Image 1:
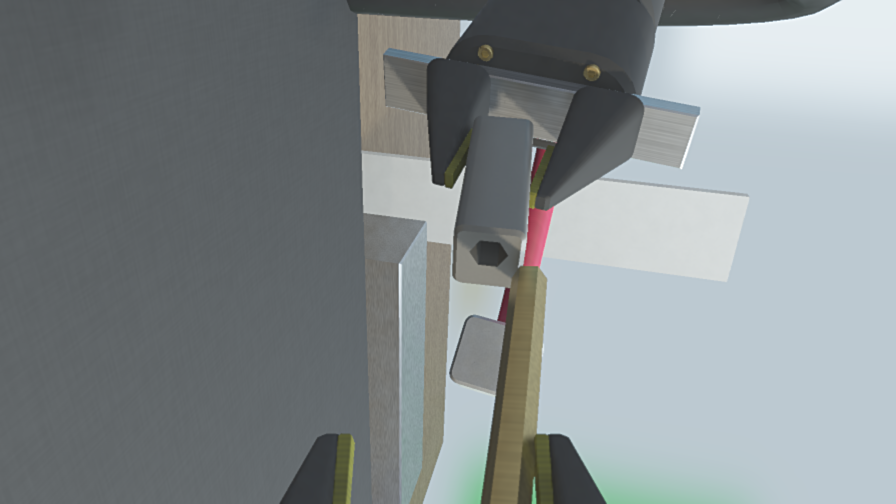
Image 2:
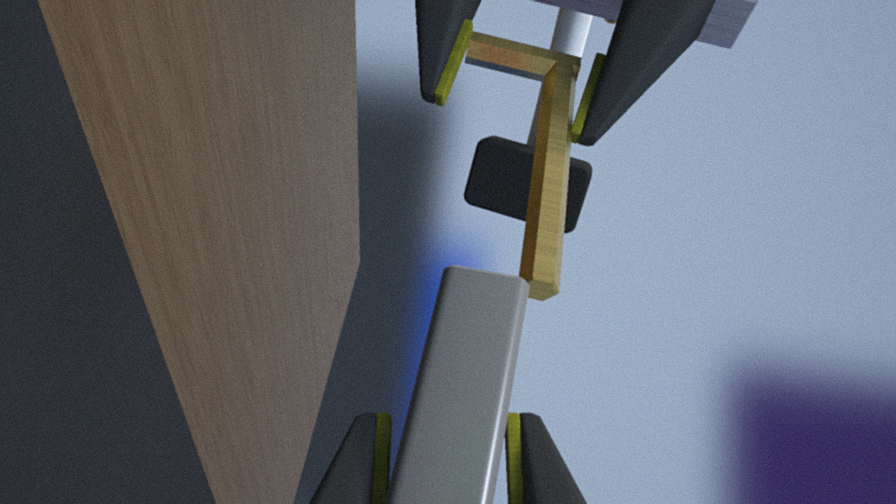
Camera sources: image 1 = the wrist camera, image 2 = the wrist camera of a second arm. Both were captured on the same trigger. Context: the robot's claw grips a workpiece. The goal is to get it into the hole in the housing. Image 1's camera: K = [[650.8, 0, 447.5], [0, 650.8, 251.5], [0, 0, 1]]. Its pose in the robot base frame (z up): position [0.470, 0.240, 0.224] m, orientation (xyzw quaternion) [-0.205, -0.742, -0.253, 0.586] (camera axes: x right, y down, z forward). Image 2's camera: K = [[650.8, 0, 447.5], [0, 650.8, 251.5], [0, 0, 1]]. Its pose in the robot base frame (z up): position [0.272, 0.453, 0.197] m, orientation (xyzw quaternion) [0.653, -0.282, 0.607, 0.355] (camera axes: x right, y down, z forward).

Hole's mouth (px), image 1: [488, 253]
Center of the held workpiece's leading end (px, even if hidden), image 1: [529, 276]
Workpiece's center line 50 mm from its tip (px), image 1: [512, 442]
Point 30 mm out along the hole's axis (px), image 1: [476, 352]
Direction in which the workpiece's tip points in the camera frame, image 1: [0.16, -0.58, 0.80]
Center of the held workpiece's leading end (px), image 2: [538, 290]
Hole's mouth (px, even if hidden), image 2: [485, 296]
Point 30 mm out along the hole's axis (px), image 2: [508, 185]
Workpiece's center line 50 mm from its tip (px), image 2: [555, 129]
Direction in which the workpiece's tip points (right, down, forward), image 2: [-0.17, 0.77, -0.62]
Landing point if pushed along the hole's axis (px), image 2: [537, 293]
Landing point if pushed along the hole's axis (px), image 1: [529, 275]

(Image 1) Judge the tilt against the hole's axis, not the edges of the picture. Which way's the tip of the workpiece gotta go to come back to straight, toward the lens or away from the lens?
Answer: Toward

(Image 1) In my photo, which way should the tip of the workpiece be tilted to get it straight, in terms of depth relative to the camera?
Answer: Toward the camera

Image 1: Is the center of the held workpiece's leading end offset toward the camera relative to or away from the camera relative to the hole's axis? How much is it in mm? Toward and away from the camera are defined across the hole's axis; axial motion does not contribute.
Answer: Away, 6.0 mm

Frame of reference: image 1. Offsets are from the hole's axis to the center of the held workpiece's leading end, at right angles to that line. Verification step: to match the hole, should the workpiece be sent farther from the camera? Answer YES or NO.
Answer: NO

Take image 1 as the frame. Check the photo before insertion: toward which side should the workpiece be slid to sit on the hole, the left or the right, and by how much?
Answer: The left, 10.4 mm

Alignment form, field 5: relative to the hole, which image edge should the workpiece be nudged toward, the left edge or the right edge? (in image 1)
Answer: Left edge

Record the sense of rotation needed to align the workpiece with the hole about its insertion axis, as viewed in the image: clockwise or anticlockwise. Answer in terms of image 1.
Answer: clockwise

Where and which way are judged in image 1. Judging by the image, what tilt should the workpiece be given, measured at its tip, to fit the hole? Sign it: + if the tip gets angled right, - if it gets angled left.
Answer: -2.1°

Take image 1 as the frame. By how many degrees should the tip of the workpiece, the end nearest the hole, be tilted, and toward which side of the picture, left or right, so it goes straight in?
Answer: 2.1° to the left

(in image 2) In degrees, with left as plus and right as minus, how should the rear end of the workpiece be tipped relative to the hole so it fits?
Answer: -2.2°
